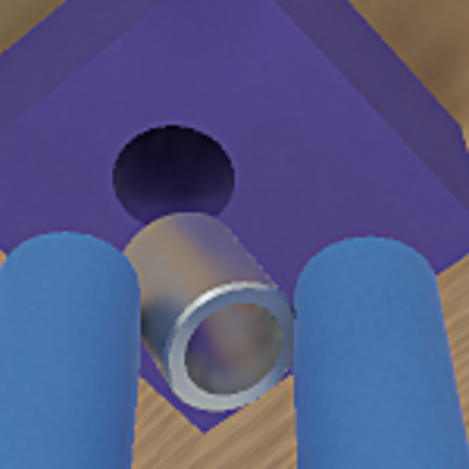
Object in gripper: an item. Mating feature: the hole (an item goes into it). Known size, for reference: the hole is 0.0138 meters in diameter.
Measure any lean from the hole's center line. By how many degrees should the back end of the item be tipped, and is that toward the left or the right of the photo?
20.9°, toward the left.
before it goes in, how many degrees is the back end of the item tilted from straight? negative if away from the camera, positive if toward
+6.2°
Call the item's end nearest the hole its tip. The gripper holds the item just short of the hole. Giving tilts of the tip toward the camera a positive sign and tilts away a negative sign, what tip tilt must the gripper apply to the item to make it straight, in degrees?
+6.2°
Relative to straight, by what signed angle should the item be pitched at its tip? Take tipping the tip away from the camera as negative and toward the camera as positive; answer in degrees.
+6.2°
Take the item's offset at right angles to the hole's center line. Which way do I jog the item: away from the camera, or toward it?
away
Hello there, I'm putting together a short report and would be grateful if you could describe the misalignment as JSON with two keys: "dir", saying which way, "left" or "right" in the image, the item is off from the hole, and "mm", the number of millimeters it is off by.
{"dir": "right", "mm": 1.2}
